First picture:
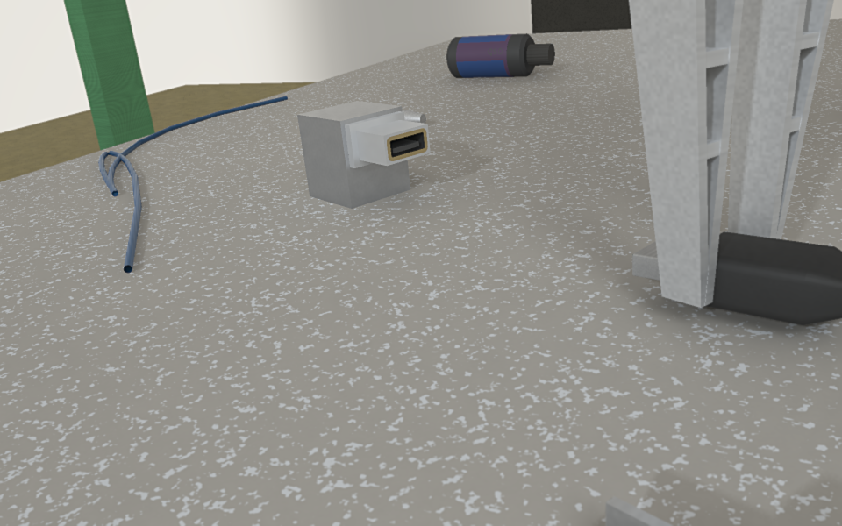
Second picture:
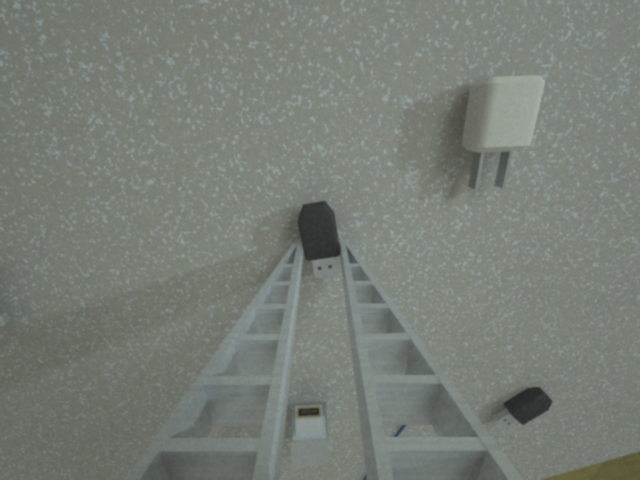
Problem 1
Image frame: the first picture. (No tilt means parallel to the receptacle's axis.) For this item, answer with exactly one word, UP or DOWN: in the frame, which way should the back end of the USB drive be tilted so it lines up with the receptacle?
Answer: DOWN

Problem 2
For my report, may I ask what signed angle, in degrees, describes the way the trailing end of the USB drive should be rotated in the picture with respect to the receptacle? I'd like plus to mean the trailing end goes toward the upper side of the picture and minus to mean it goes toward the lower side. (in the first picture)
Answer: -4°

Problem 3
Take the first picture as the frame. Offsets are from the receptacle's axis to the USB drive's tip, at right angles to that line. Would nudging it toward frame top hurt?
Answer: No

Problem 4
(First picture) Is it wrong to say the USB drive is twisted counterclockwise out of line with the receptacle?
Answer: Yes

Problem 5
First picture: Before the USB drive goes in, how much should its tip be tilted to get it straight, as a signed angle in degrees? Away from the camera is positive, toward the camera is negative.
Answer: +8°

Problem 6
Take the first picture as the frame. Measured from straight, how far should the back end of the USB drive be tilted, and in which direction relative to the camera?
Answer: 8°, toward the camera

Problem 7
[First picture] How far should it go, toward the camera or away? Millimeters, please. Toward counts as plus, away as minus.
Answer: -6.4 mm

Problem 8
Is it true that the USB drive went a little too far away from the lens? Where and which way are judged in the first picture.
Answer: No
